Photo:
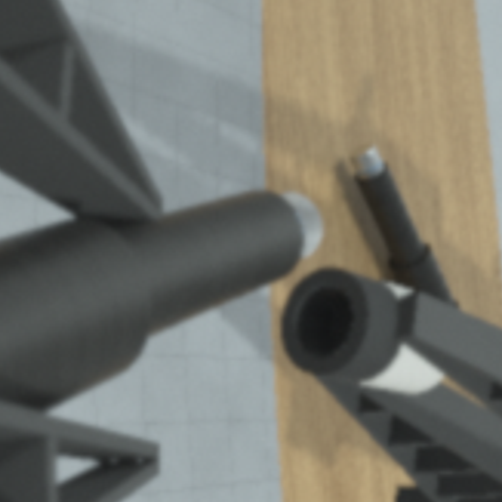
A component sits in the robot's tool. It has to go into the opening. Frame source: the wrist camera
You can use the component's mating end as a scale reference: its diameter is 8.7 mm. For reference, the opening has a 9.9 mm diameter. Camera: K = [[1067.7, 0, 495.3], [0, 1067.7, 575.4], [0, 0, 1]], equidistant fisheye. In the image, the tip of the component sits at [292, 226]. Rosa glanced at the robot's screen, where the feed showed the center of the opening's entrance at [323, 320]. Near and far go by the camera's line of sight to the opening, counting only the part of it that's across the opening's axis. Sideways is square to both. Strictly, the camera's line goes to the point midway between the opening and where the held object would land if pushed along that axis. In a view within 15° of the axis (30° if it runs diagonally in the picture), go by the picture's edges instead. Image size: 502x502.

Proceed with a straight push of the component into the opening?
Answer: No. Swing the component's back end 18.2° up in the image and 16.7° farther from the camera, pivoting on its tip. Move the component 0.011 m down in the image and 0.001 m farther from the camera. Then slide it straight in.
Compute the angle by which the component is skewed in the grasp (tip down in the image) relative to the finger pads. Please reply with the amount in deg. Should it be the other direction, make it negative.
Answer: -23.1
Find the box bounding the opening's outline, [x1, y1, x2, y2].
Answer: [294, 285, 352, 356]
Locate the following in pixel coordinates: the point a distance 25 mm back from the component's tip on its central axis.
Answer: [184, 263]
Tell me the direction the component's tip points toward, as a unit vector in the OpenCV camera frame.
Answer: [0.30, -0.44, 0.85]
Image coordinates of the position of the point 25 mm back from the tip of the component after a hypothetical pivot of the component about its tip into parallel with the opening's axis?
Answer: [150, 178]
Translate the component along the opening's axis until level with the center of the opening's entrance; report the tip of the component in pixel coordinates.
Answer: [351, 246]
